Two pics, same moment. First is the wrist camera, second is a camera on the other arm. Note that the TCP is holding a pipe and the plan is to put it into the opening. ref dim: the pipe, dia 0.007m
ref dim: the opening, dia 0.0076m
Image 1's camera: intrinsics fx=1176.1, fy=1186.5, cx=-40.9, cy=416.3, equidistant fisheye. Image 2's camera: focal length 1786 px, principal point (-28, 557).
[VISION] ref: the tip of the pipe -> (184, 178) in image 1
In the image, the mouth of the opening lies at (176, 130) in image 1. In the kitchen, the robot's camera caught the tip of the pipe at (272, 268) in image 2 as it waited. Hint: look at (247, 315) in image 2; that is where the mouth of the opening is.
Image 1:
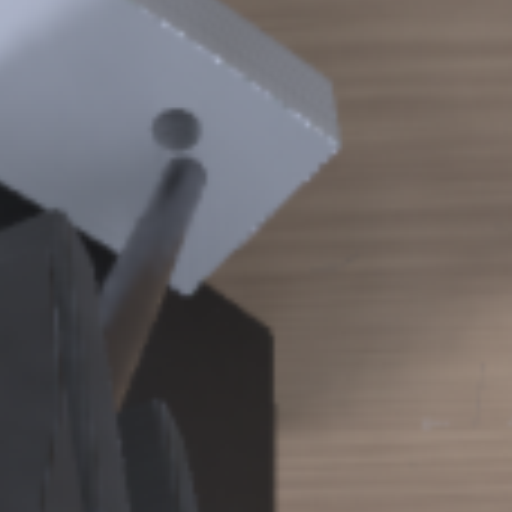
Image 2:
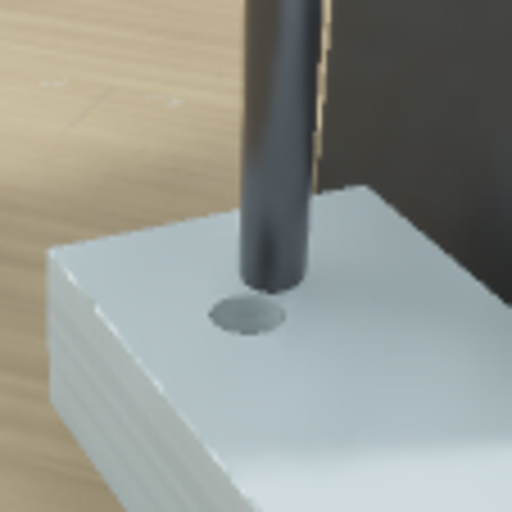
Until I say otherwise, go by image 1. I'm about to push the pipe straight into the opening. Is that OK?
No. Swing the pipe's tail end 7° right and 17° to the far side, pivoting on its leading end. Shift the pipe 1 mm left and 8 mm to the near side. Then guide it straight in.
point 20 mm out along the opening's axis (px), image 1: (173, 209)
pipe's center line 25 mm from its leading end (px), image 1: (159, 233)
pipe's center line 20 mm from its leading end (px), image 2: (278, 121)
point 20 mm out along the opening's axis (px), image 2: (258, 128)
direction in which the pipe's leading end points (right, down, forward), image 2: [0.11, 0.56, 0.82]
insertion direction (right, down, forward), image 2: [0.04, 0.79, 0.61]
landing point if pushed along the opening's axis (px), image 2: (271, 279)
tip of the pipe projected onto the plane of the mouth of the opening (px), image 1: (184, 173)
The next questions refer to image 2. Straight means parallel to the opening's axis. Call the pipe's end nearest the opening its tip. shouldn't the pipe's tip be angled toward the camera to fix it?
yes
